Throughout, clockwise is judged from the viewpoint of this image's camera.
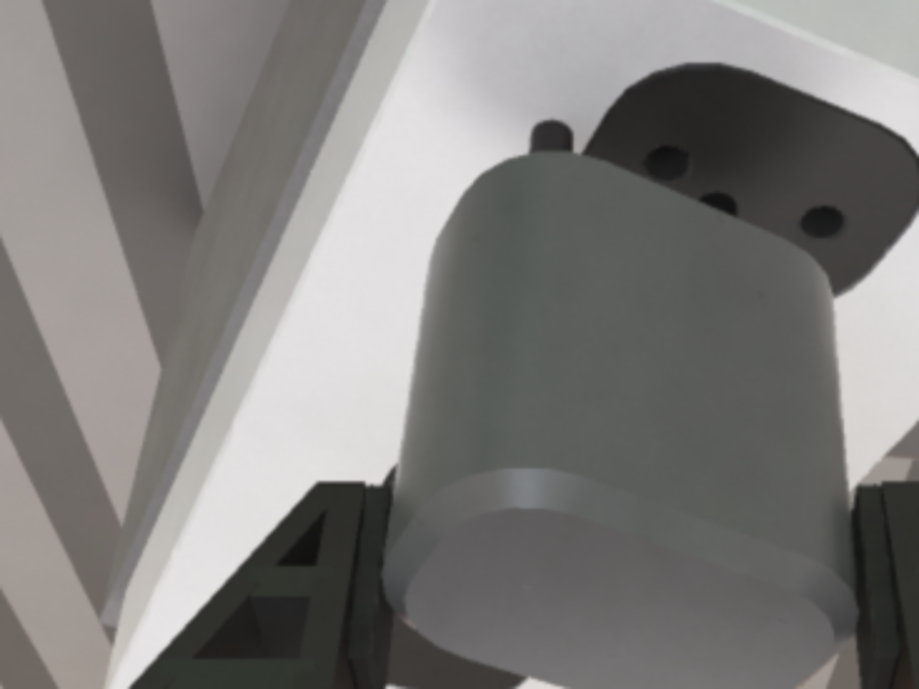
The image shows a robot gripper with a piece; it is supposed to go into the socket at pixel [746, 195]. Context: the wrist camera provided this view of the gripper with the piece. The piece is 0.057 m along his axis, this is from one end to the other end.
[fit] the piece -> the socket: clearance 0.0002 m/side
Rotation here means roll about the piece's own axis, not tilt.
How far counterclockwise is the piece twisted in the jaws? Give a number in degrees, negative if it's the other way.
-27.8

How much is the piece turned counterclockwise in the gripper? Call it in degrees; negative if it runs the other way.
-27.8
